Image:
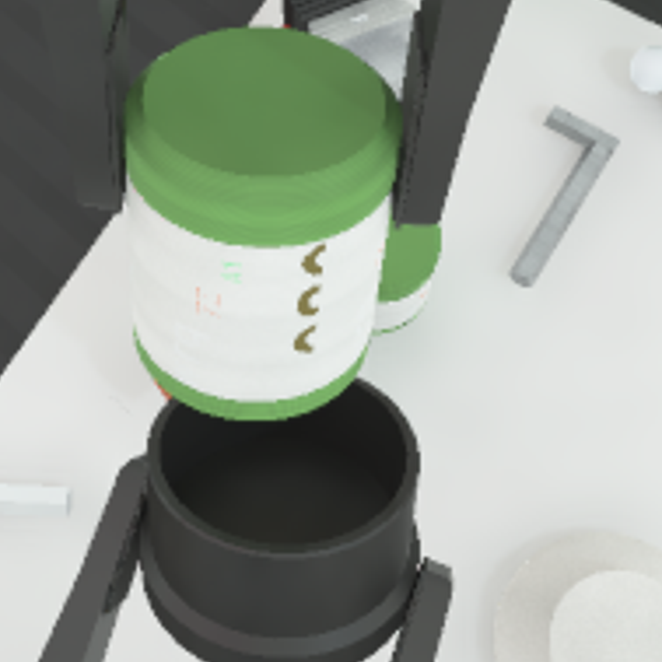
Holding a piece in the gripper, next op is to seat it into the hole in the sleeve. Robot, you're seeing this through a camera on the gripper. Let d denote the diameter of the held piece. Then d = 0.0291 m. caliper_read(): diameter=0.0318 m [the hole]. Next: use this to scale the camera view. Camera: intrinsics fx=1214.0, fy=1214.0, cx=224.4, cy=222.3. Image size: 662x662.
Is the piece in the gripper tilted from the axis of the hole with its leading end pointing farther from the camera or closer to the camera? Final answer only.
farther
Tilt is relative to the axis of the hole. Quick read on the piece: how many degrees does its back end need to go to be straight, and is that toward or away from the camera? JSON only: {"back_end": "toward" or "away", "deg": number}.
{"back_end": "away", "deg": 8.6}
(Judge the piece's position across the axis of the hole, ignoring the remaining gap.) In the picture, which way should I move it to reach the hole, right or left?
right
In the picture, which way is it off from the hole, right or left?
left
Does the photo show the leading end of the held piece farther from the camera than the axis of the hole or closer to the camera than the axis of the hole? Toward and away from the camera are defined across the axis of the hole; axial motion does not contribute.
farther
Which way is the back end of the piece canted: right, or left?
It's canted right.
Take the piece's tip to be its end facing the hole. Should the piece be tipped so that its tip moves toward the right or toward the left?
Its tip should move toward the right.
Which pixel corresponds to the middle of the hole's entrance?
(282, 446)
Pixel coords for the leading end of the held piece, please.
(250, 336)
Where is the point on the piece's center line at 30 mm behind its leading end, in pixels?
(261, 153)
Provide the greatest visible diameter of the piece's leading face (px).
201 px
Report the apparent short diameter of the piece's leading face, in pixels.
152 px
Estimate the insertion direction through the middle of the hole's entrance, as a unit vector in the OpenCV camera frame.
[0.00, 0.82, 0.58]
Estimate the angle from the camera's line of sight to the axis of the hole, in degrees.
44.4 deg
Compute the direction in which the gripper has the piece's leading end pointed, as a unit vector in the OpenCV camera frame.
[-0.02, 0.72, 0.69]
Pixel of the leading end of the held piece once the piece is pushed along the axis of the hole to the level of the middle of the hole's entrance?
(249, 420)
